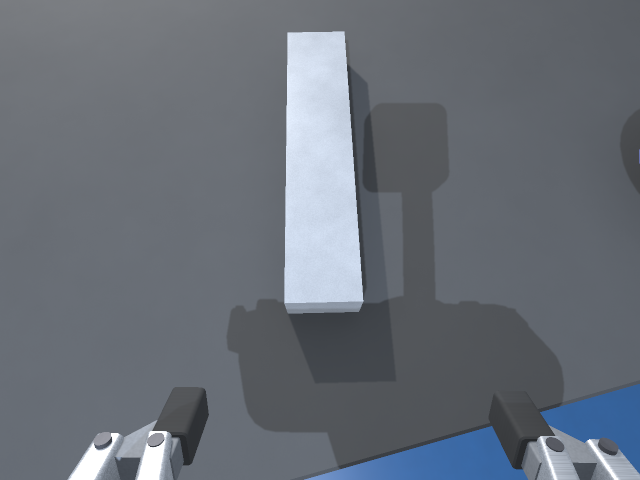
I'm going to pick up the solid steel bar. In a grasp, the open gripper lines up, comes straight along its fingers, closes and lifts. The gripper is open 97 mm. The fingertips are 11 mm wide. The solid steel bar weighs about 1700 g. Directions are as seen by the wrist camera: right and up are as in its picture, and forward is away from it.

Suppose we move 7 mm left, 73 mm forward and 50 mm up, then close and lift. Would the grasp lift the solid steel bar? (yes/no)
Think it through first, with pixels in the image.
Open fingertips: [234, 251] and [416, 253]
Their height above the table: 39 mm
Way in: clear.
Between the pads: nothing. They close 14 mm to the side of it.
Answer: no
